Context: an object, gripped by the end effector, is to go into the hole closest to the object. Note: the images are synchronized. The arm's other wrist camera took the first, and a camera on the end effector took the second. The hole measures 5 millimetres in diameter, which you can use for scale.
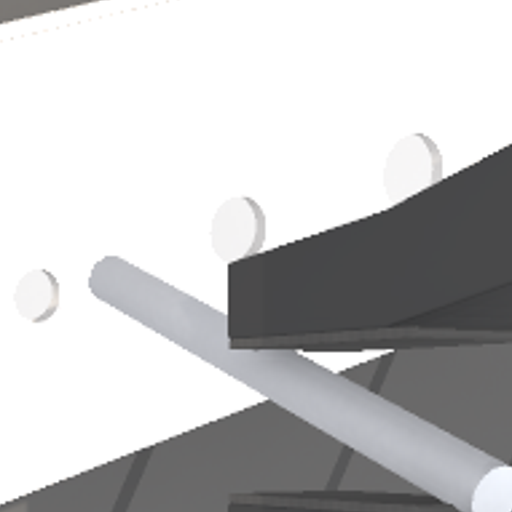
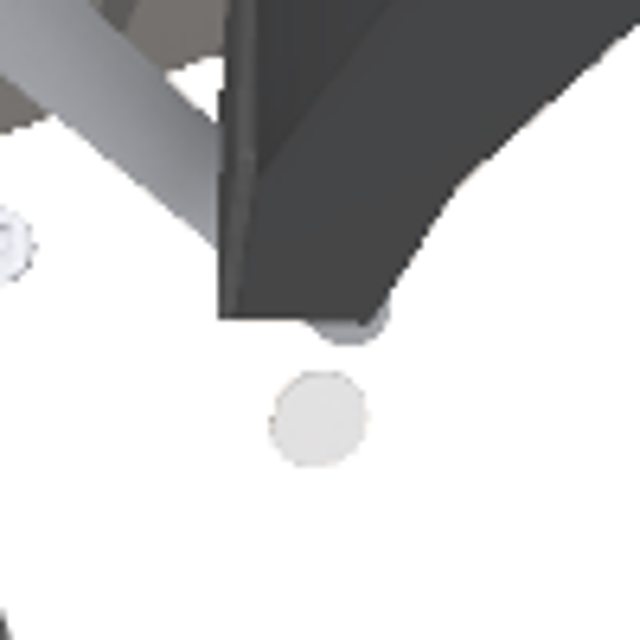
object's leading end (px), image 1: [109, 277]
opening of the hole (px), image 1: [38, 296]
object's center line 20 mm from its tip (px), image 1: [239, 351]
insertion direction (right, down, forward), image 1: [-0.54, -0.19, 0.82]
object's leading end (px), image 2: [351, 305]
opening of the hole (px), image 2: [319, 416]
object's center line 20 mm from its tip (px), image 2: [216, 188]
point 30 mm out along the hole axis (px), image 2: [226, 264]
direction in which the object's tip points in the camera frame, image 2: [0.33, 0.12, 0.93]
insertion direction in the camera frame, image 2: [0.18, 0.12, 0.98]
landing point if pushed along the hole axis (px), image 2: [388, 377]
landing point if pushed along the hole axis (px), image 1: [24, 258]

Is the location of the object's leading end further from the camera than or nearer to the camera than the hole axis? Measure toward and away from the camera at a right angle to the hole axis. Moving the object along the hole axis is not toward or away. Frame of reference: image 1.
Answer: nearer

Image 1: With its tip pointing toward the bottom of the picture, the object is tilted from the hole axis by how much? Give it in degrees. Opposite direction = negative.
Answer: -9

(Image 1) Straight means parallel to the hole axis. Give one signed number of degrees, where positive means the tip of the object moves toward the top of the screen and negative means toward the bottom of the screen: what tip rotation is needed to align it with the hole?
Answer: -9
